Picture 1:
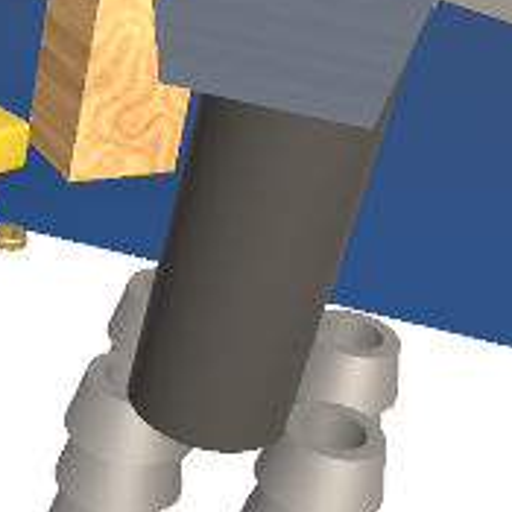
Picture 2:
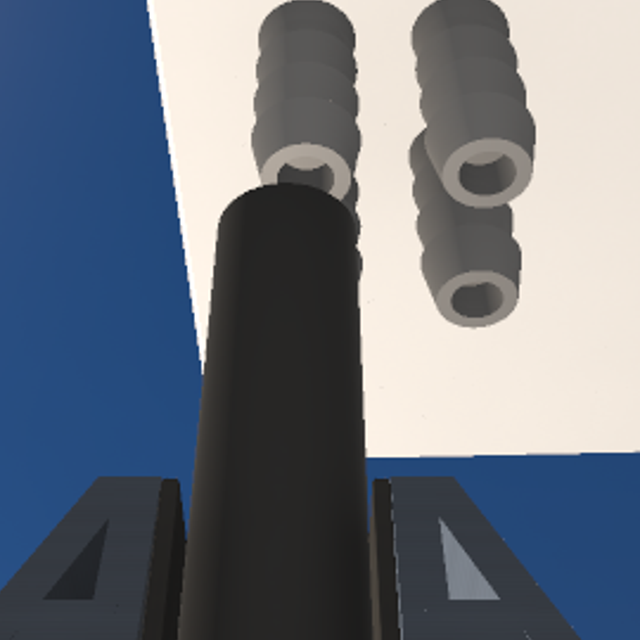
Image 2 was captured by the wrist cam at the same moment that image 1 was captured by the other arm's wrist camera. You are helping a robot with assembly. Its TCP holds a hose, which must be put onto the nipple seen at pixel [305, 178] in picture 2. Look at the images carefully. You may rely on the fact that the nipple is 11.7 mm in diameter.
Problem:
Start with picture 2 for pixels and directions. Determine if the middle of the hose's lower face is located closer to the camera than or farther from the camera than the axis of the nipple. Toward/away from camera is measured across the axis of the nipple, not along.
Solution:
Farther
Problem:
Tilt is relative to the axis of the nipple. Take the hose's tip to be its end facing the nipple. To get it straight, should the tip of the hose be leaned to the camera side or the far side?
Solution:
Lean it 1.8° to the far side.
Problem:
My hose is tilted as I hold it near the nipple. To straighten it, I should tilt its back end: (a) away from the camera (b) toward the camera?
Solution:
b
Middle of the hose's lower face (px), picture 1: (205, 405)
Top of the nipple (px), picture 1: (135, 376)
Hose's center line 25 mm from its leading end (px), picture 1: (275, 163)
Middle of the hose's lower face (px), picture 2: (287, 232)
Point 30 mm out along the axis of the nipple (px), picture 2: (304, 423)
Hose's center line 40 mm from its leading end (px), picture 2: (276, 603)
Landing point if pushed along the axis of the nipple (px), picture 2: (287, 229)
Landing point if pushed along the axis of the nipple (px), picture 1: (204, 409)
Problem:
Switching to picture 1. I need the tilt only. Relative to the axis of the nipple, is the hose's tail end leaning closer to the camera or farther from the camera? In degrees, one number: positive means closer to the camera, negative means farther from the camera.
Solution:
0.3
